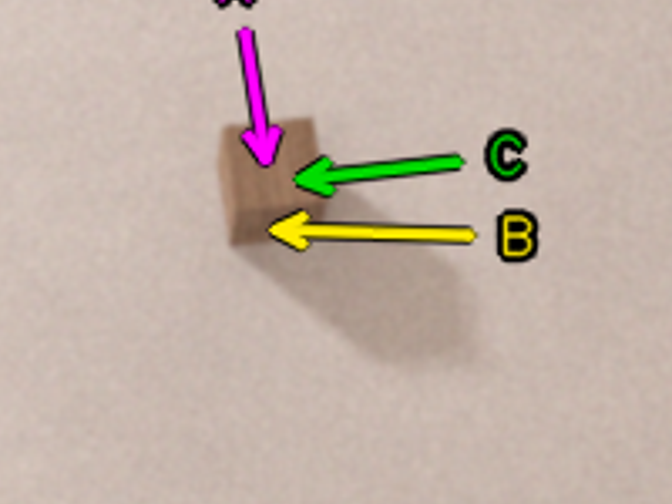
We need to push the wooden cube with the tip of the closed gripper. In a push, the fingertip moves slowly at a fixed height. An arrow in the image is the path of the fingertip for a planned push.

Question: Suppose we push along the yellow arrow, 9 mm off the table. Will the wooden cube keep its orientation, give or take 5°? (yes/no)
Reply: no
